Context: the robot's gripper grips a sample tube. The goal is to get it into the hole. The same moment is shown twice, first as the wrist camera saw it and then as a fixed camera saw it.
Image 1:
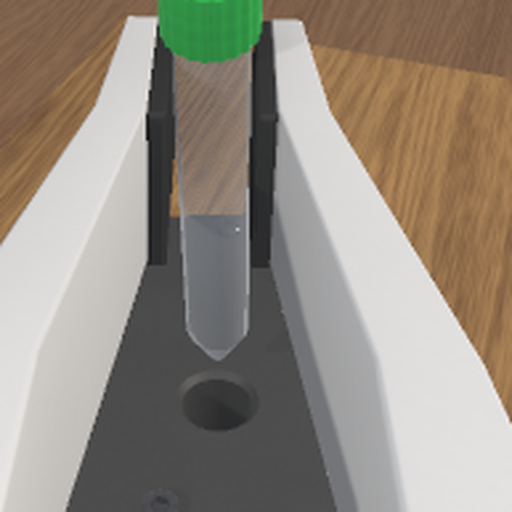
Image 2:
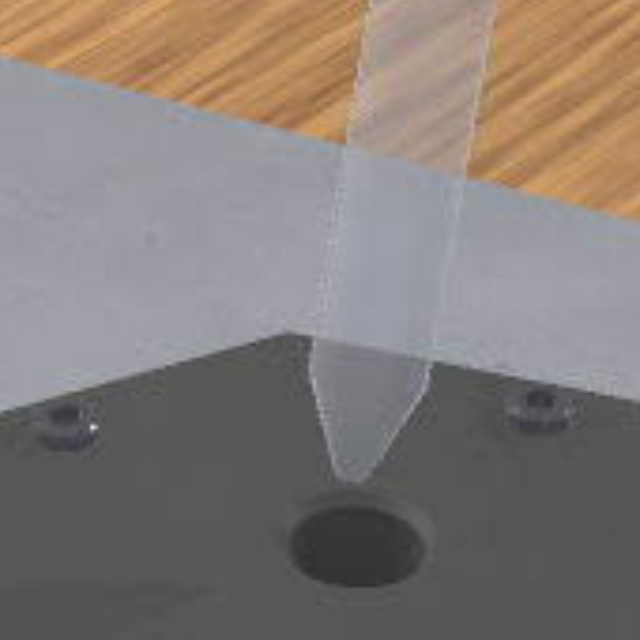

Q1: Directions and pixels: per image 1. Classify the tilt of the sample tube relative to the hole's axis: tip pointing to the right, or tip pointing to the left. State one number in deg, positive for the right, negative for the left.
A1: 2

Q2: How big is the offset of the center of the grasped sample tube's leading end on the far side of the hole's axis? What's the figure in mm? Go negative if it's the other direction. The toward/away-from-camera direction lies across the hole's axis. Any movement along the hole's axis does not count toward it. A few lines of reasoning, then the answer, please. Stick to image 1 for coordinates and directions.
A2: Image 1: tip at [218, 353], hole at [217, 399]
Image 2: tip at [350, 476], hole at [356, 537]
Let g be the gap along the axis, d the offset away from image 1's camera, and s the offset to the right in image 1
s ≈ -0.1 mm
In image 1 it looks 7.5 mm out along the axis: 0.71 g + 0.71 d = 7.5
In image 2 it looks 5.2 mm out along the axis: 0.8 g - 0.56 d + 0.21 s = 5.2
Solving: g = 8.2 mm, d = 2.4 mm
=> 2.4

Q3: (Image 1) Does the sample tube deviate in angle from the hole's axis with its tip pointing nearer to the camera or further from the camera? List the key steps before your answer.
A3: If it were straight, the sample tube would be seen about 47° from end-on
It's seen about 32° from end-on
Its tail end leans 47 - 32 = 15° nearer to the camera, so its tip points further from the camera
=> Further
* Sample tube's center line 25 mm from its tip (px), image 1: [216, 266]
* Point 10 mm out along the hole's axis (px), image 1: [218, 356]
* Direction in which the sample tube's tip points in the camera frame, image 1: [0.02, 0.71, 0.70]
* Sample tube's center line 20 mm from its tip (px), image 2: [388, 258]
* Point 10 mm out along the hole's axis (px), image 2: [360, 444]
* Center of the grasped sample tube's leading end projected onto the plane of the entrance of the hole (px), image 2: [347, 553]
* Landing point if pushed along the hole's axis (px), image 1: [216, 389]

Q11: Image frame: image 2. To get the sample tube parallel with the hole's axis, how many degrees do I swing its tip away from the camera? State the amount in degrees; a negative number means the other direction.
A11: 14

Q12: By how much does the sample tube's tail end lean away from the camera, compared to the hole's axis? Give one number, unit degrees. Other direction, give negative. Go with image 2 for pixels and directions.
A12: 14

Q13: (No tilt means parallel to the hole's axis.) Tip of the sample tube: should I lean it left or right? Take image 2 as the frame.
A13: Right.

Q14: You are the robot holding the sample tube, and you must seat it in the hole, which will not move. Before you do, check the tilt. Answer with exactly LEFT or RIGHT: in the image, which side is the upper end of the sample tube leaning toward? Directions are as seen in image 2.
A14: RIGHT
